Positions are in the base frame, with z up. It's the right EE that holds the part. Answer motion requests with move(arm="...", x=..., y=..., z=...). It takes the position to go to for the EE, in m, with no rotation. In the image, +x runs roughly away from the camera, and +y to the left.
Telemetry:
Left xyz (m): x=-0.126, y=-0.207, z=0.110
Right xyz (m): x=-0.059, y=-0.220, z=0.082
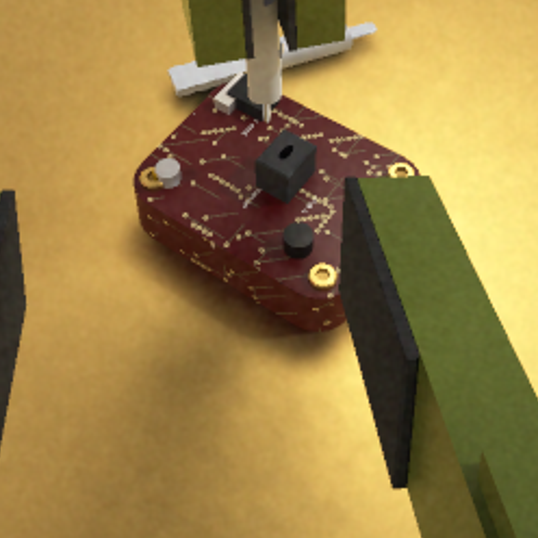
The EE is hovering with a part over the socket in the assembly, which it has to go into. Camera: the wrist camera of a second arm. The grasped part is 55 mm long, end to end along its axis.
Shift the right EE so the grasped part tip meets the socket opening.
move(arm="right", x=-0.062, y=-0.224, z=0.074)
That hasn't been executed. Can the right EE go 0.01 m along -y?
move(arm="right", x=-0.059, y=-0.230, z=0.082)
